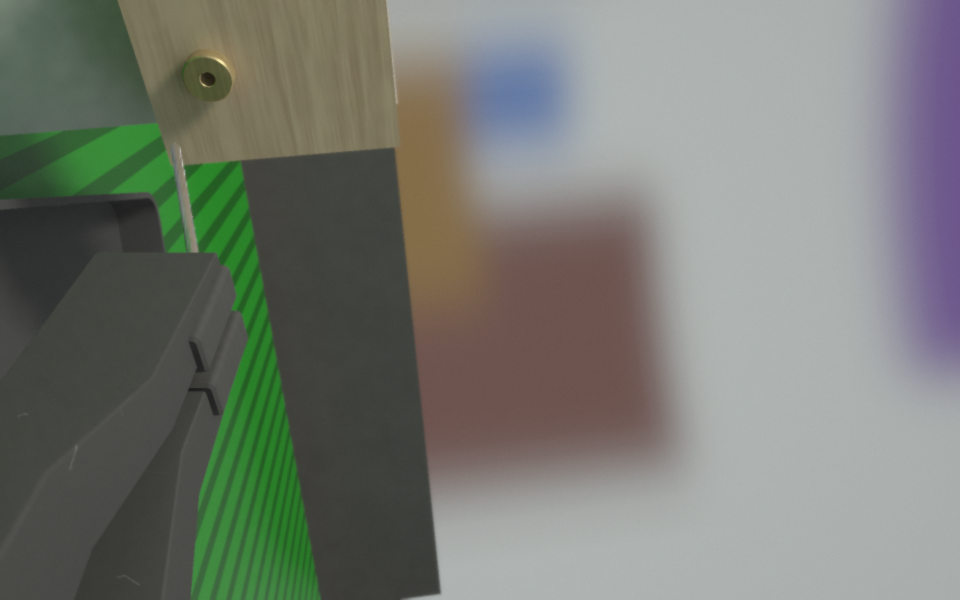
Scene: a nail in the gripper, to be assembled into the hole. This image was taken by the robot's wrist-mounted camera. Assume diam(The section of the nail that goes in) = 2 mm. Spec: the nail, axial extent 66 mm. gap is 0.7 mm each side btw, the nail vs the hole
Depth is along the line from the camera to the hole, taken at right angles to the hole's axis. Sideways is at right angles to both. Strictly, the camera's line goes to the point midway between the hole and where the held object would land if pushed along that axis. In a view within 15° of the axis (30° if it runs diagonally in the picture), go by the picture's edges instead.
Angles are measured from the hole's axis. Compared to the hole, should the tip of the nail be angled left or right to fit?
Right.

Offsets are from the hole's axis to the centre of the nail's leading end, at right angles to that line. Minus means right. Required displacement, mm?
-2.6 mm

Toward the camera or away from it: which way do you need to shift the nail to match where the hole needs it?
Toward
